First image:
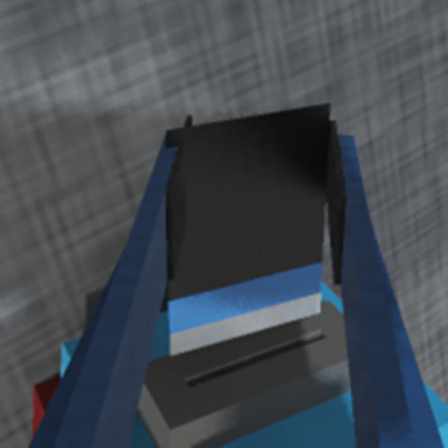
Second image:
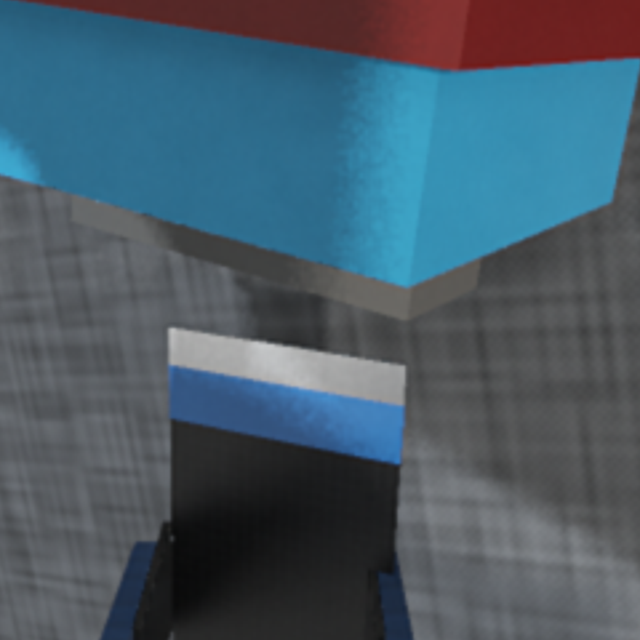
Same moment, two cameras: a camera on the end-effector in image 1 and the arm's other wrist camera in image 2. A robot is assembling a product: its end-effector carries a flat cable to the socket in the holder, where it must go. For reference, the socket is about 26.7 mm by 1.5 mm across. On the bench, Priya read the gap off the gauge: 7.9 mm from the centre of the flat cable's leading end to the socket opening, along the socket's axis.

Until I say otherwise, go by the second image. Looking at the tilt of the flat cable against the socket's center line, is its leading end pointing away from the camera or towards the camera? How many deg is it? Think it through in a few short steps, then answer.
Leading end at [282, 345]
30 mm back along its center line: [275, 613]
If it were straight, that would be at [255, 602]
The difference has a component of 9.3 px towards the camera
At about 5.44 px/mm, that's 9.3 / 5.44 = 1.7 mm
Its tail end leans asin(1.7 / 30) = 3° that way, so its leading end points away from the camera
So: Away, 3°

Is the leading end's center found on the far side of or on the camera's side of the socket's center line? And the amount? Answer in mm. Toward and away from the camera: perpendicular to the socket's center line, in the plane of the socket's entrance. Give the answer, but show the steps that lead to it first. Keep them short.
The second image: leading end at [282, 345], socket at [265, 253]
The first image: leading end at [247, 332], socket at [259, 356]
Let g be the gap along the axis, d the offset away from the second image's camera, and s the offset to the right in the second image
s ≈ 2.6 mm
In the second image it looks 8.8 mm out along the axis: 0.96 g - 0.27 d = 8.8
In the first image it looks 3.3 mm out along the axis: 0.77 g + 0.64 d - 0.03 s = 3.3
Solving: g = 8.0 mm, d = -4.3 mm
So: Camera's side, 4.3 mm

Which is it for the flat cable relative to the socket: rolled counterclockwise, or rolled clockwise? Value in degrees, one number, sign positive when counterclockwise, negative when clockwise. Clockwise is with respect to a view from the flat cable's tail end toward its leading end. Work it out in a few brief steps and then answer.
Across its leading end, its midline runs from [175, 327] to [400, 364]
Matched to the socket, that would run from [186, 323] to [391, 369]
So it's rolled about 9° clockwise
So: -9

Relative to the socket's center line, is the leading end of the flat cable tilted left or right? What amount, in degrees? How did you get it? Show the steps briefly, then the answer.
Leading end at [282, 345]
30 mm back along its center line: [275, 613]
If it were straight, that would be at [255, 602]
The difference has a component of 20.6 px right
At about 9.29 px/mm, that's 20.6 / 9.29 = 2.2 mm
Its tail end leans asin(2.2 / 30) = 4° that way, so its leading end points left
So: Left, 4°

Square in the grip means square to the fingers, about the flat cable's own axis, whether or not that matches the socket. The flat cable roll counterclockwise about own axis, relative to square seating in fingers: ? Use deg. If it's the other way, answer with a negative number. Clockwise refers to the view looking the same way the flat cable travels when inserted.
24

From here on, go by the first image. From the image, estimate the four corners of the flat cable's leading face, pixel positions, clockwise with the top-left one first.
[173, 352], [315, 311], [316, 313], [174, 354]

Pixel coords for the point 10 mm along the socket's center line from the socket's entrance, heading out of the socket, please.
[265, 305]

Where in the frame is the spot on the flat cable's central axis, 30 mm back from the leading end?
[250, 167]

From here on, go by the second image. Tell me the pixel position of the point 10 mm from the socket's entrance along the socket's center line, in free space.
[257, 347]

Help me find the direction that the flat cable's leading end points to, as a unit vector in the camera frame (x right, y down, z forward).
[0.03, -0.95, -0.30]

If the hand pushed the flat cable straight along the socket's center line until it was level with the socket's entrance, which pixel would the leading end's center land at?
[290, 268]

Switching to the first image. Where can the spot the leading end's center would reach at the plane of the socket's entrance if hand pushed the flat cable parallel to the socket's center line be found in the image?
[243, 373]
